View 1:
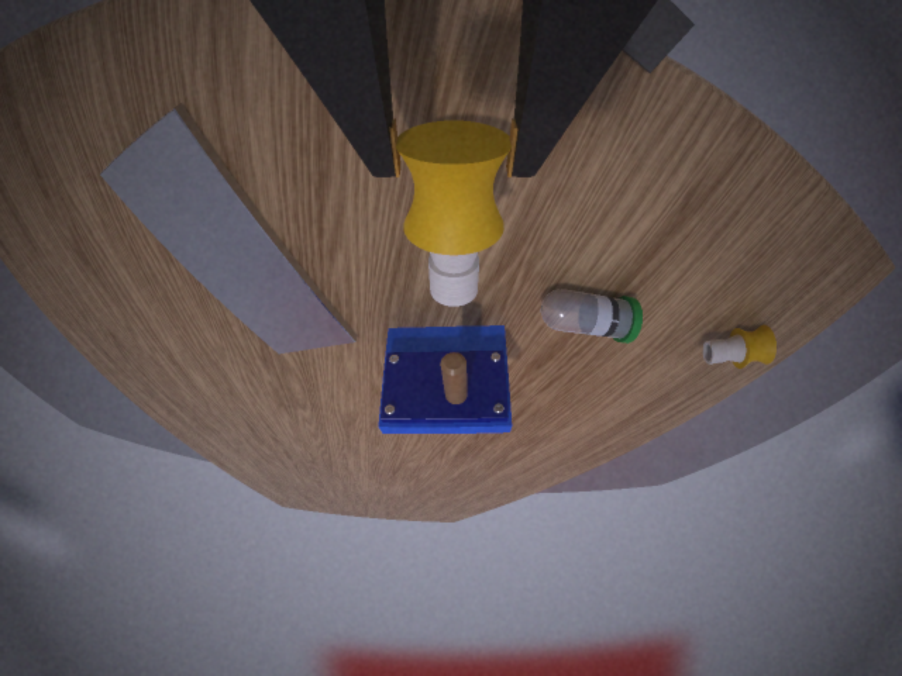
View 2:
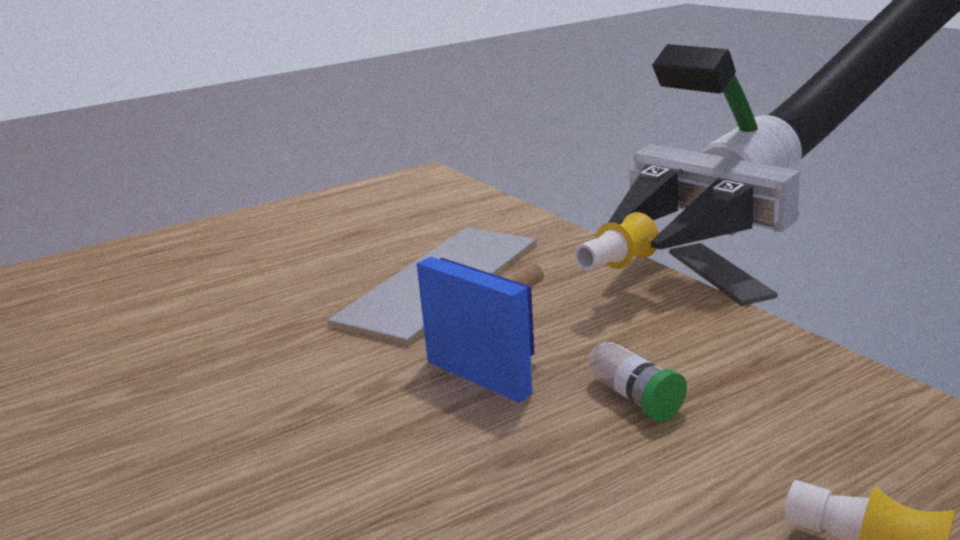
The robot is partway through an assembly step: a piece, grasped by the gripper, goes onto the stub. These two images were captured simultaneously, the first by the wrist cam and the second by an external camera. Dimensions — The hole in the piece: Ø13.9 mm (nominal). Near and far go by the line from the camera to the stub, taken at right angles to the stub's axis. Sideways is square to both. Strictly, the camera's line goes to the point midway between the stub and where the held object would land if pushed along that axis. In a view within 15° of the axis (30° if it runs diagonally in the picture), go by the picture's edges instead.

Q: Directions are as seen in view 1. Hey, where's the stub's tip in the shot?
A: (453, 361)
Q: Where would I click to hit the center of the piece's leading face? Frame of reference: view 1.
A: (453, 289)
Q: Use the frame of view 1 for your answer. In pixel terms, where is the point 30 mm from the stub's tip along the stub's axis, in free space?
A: (450, 326)
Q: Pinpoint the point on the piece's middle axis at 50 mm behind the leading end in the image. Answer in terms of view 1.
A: (453, 176)
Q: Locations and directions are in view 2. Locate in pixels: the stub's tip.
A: (538, 272)
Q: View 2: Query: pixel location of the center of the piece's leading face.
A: (585, 257)
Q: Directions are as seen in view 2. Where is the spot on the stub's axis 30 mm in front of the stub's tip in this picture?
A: (567, 256)
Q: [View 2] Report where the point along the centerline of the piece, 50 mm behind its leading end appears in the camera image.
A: (629, 239)
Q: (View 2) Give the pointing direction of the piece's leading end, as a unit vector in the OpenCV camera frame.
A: [-0.71, 0.27, -0.65]
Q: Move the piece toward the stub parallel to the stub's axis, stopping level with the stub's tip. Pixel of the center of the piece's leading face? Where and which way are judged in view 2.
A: (541, 282)
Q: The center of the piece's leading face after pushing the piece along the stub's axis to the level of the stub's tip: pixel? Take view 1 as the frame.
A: (457, 350)
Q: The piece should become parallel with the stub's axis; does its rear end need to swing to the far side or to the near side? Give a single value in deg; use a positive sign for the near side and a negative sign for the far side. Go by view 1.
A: 4
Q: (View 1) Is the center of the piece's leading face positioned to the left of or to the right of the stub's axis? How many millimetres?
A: Right, 2.6 mm
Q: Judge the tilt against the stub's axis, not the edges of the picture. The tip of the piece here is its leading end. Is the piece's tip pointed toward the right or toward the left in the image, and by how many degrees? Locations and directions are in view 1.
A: Toward the left, 3°
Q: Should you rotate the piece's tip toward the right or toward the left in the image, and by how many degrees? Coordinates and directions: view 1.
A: Toward the right, 3°
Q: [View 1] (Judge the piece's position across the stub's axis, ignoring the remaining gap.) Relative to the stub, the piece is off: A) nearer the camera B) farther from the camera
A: B
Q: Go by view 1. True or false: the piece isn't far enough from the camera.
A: False
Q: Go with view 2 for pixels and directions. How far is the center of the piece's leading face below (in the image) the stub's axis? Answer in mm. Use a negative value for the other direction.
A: 6.6
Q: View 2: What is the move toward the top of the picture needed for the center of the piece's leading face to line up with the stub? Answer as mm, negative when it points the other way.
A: 6.6
